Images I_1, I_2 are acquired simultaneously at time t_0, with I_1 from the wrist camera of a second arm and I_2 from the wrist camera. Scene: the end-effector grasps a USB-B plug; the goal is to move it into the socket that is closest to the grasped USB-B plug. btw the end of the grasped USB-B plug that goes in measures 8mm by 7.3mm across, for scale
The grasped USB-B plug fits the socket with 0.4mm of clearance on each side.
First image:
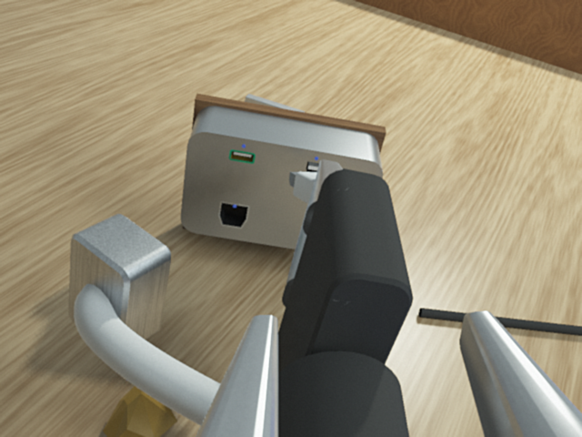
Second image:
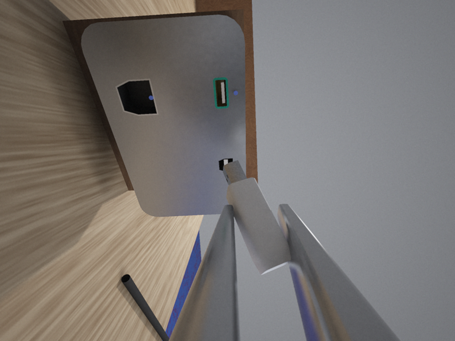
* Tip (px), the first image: [295, 178]
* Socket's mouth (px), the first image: [314, 168]
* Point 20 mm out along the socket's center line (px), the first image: [314, 188]
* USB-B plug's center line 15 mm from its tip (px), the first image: [308, 185]
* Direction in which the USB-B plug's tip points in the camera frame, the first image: [-0.43, -0.29, 0.86]
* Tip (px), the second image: [230, 166]
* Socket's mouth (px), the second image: [226, 165]
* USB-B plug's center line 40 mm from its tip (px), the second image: [267, 246]
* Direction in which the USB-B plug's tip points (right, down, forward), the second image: [-0.36, -0.80, 0.49]
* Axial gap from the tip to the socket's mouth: 0.018 m
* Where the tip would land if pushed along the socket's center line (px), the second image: [229, 148]
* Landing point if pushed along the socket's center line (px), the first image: [296, 162]
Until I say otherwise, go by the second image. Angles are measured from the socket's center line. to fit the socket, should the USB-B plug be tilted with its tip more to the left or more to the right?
right
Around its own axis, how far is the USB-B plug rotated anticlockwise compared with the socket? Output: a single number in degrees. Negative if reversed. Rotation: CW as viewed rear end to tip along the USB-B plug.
-2
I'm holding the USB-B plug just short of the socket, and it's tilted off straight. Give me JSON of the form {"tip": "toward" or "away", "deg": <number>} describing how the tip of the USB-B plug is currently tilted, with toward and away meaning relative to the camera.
{"tip": "toward", "deg": 25}
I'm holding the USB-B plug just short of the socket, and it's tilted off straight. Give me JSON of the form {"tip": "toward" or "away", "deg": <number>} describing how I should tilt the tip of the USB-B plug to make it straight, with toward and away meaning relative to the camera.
{"tip": "away", "deg": 25}
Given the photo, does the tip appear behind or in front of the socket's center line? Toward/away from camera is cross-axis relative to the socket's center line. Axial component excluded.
In front
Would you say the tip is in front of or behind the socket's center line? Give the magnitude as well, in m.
In front, 0.010 m
